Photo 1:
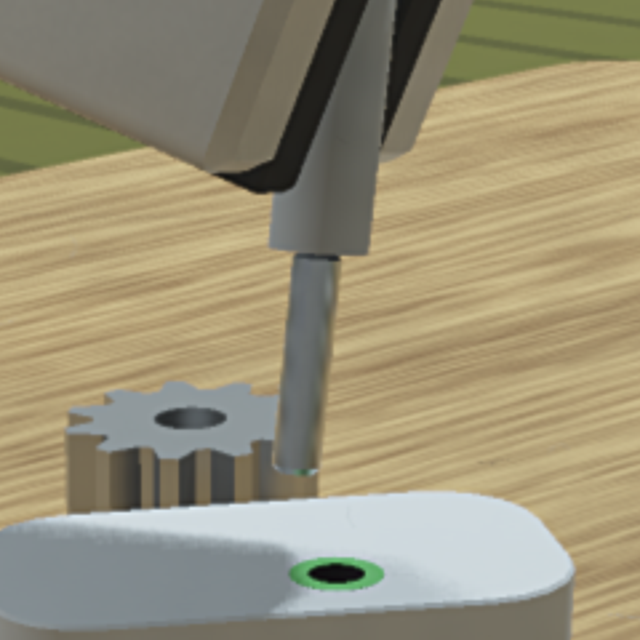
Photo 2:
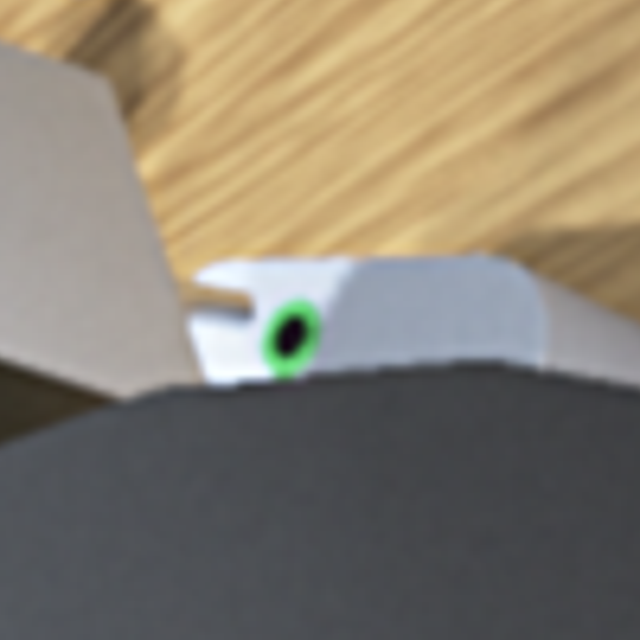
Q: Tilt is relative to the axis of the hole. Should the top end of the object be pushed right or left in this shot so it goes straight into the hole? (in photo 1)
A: Left.

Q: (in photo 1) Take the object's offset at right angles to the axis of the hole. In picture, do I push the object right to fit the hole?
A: Yes

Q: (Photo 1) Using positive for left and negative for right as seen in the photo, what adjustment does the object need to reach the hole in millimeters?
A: -3.4 mm

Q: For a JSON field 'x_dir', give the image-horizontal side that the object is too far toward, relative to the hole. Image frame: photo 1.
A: left

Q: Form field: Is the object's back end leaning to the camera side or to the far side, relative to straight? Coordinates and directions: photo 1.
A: The back end leans 10° to the far side.

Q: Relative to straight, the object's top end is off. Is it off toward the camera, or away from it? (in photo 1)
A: away

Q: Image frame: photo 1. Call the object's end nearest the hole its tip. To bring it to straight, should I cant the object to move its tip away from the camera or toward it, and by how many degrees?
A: Tip away from the camera, 10°
